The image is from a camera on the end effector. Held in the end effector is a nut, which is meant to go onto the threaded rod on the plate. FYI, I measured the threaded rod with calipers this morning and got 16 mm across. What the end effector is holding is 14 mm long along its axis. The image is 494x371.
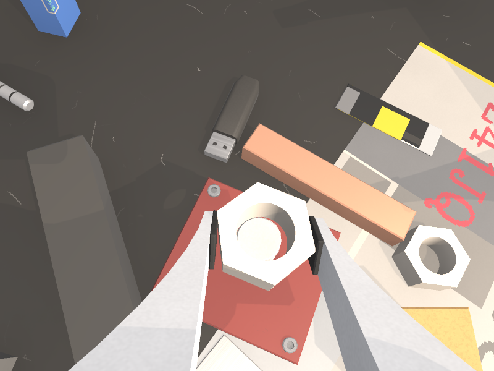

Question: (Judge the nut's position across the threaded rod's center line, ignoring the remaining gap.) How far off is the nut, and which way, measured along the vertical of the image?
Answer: 3.6 mm toward the bottom
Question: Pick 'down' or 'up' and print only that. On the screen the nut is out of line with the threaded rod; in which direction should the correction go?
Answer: up
